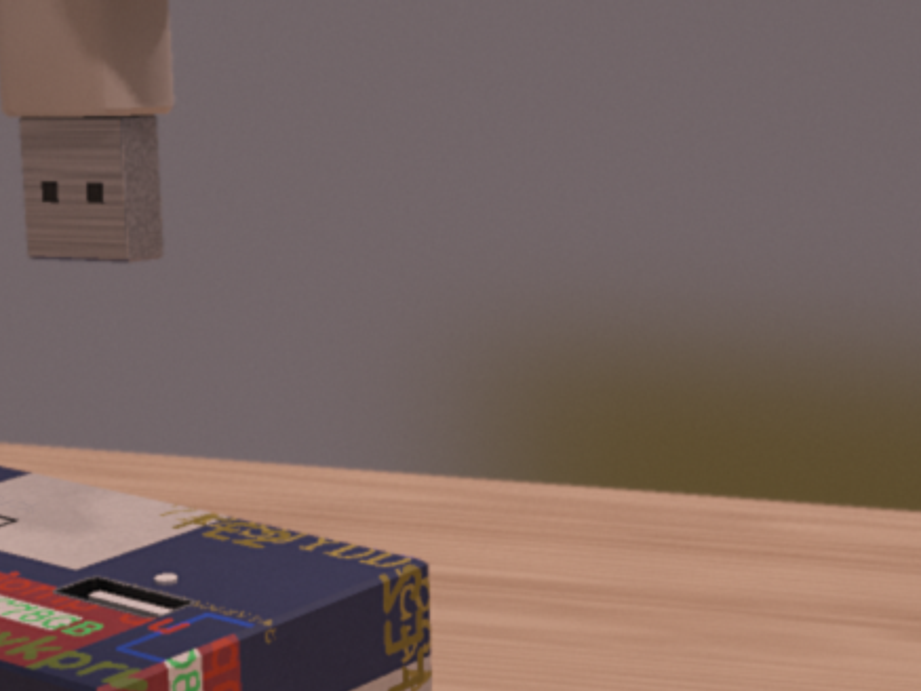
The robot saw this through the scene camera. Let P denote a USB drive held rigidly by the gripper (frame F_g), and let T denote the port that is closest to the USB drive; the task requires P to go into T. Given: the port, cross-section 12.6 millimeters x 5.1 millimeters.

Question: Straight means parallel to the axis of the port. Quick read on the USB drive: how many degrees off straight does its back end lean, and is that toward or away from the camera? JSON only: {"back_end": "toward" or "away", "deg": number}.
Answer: {"back_end": "away", "deg": 6}
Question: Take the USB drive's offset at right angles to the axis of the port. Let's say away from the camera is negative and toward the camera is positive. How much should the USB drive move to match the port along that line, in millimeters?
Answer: -1 mm
